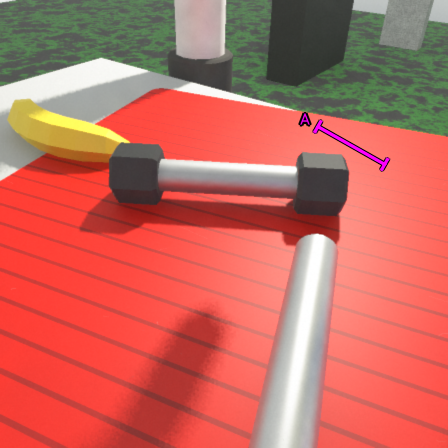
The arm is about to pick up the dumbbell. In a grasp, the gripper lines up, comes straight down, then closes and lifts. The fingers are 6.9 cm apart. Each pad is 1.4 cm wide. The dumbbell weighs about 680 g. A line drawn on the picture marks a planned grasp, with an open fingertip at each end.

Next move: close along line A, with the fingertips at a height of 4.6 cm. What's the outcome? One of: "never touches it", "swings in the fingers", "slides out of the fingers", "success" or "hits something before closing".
never touches it
